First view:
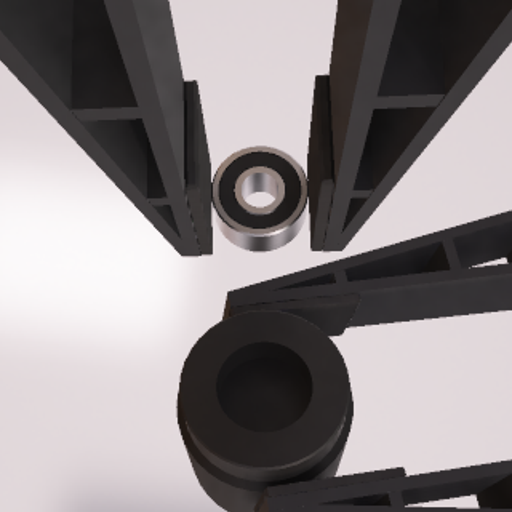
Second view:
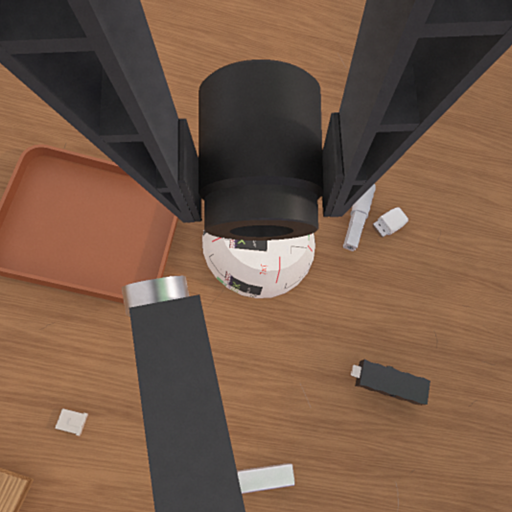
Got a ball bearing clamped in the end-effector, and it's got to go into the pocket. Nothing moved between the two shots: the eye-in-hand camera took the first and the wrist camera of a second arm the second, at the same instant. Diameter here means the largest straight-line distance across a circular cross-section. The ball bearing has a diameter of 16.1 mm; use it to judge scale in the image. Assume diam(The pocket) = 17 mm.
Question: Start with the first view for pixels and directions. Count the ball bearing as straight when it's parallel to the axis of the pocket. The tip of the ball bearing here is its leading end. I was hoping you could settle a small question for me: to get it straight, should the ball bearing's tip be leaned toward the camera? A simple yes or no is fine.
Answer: Yes

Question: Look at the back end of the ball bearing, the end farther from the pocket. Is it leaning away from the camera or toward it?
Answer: Toward it

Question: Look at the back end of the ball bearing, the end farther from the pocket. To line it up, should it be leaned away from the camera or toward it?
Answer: Away

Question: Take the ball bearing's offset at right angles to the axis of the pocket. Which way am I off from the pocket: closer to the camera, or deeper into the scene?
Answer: Deeper into the scene.

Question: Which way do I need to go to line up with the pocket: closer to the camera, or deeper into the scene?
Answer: Closer to the camera.

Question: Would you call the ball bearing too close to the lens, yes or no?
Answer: No
